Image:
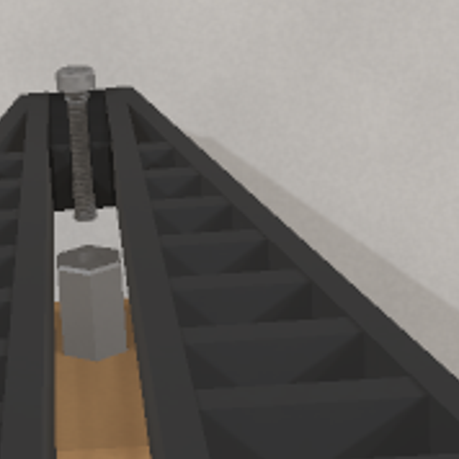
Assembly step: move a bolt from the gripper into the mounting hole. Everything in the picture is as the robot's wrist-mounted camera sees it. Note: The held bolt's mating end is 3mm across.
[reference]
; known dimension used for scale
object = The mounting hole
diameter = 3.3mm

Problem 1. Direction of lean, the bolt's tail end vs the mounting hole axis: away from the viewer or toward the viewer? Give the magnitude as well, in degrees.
0.0°
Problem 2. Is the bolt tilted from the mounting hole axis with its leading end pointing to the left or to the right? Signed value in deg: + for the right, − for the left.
0.0
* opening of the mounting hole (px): (88, 257)
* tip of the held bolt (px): (85, 218)
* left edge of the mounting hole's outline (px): (75, 258)
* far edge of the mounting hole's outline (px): (88, 252)
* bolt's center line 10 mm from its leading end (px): (79, 140)
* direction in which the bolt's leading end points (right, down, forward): [0.08, 0.98, 0.21]
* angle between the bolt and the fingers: 90.0°
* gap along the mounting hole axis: 5.2 mm
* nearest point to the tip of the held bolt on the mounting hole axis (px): (85, 217)
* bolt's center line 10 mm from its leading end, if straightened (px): (79, 140)
